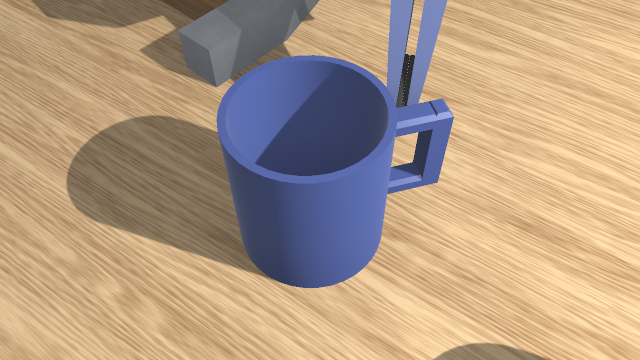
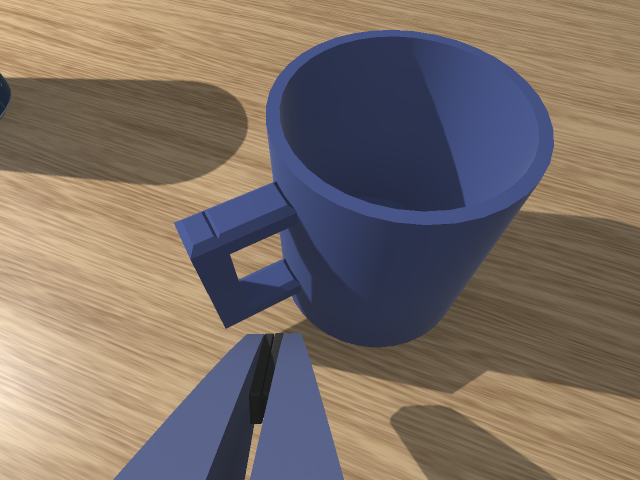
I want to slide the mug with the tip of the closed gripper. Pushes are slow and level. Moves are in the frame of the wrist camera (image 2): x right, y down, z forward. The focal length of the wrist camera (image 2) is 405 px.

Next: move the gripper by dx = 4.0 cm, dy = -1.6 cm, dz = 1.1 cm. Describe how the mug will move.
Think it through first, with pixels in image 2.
The push goes from [274, 344] to [412, 283].
In image 2, it goes mostly right.
The center of mass is at [366, 222]. Projected to the push's height, it's at [368, 212].
The push's line passes below the center of mass.
Pushing right, below the center of mass, turns it counterclockwise.
Answer: It slides, and turns counterclockwise by about 20° (seen from above).

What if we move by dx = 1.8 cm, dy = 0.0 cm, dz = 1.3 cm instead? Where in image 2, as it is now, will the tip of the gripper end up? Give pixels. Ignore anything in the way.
[339, 333]

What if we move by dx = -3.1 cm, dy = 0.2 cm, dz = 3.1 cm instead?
[195, 326]

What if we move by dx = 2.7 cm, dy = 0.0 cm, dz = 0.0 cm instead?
[372, 344]

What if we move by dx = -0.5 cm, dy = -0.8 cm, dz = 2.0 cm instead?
[264, 303]

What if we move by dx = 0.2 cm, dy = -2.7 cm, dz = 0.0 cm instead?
[283, 245]
